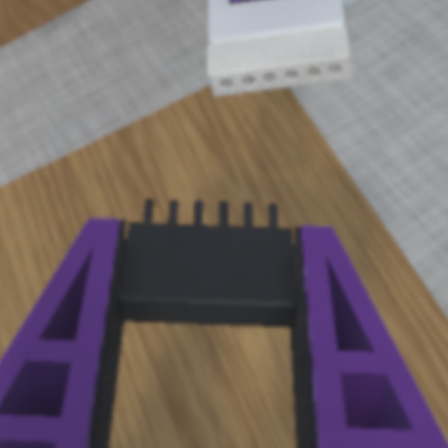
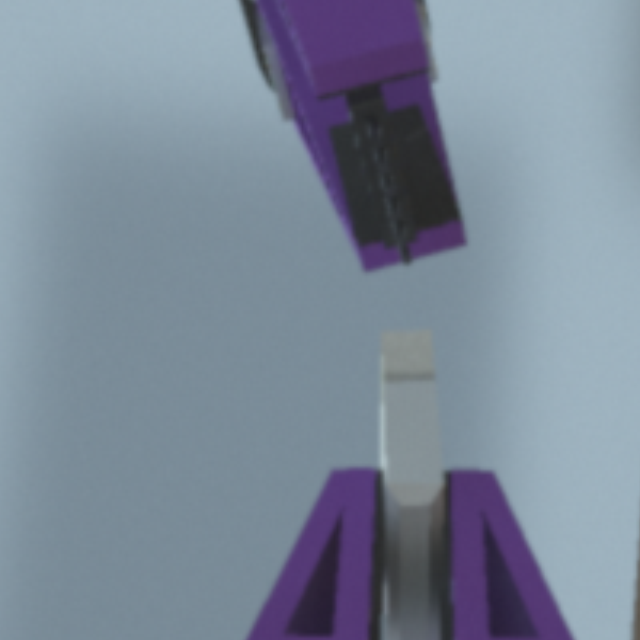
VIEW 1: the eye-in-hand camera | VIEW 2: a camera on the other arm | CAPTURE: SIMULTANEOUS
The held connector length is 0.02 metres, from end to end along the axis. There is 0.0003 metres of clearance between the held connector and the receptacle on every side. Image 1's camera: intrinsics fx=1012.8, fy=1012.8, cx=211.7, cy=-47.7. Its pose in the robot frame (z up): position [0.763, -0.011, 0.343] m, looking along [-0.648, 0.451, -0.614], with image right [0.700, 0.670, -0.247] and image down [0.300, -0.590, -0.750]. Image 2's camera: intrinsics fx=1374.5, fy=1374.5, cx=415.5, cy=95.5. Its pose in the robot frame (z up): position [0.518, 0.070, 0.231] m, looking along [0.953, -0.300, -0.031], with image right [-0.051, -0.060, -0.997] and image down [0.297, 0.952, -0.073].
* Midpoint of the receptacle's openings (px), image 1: [280, 77]
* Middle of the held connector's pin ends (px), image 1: [211, 203]
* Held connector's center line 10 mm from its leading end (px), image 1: [209, 256]
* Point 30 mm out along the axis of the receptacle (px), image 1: [292, 229]
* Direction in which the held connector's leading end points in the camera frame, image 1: [0.02, -0.48, 0.88]
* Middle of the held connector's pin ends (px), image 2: [393, 203]
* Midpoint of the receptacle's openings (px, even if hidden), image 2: [405, 411]
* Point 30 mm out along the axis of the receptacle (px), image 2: [397, 253]
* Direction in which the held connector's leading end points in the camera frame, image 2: [0.18, 0.47, -0.87]
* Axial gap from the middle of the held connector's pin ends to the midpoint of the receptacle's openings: 24 mm
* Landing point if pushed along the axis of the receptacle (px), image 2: [399, 330]
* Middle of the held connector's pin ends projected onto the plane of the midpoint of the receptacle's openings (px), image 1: [211, 83]

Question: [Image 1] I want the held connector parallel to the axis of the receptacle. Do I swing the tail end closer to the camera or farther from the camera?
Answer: Farther

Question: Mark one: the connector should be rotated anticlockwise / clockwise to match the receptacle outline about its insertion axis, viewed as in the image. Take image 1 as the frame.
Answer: anticlockwise

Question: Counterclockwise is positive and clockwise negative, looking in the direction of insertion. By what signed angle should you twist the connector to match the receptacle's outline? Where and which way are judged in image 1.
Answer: +12°

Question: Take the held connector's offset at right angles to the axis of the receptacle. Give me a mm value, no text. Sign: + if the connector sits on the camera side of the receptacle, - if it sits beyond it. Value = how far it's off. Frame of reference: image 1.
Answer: -1

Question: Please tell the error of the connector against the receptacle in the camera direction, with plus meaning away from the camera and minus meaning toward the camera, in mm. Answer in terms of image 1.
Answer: +1 mm

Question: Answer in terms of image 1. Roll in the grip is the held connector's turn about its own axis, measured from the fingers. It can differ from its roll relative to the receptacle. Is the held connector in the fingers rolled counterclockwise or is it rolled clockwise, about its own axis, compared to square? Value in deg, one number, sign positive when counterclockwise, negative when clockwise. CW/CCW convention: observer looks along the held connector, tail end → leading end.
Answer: 0
